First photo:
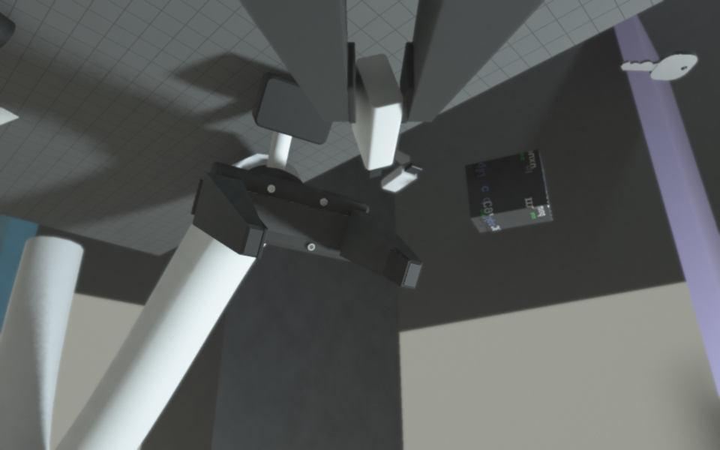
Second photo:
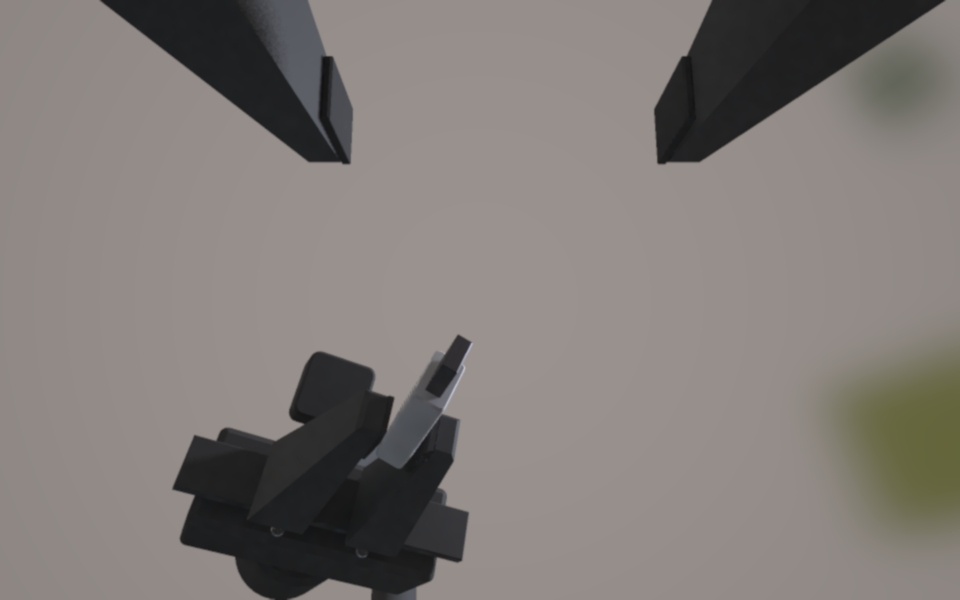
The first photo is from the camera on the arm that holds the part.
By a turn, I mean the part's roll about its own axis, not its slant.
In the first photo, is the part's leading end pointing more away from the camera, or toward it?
Away
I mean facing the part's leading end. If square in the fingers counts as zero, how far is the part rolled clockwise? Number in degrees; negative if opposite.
17
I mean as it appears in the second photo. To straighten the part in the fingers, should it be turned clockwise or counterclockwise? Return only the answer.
Counterclockwise
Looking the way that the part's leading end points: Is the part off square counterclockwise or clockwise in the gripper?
Counterclockwise
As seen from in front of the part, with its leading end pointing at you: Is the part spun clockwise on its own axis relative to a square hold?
Yes
